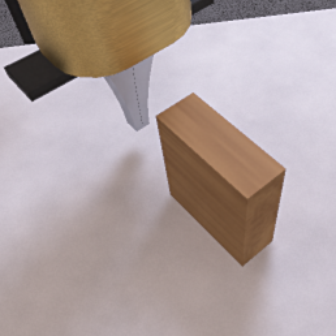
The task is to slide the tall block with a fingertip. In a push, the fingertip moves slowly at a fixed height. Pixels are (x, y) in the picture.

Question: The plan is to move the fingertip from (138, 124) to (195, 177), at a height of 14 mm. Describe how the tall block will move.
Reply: It slides along with almost no turn.
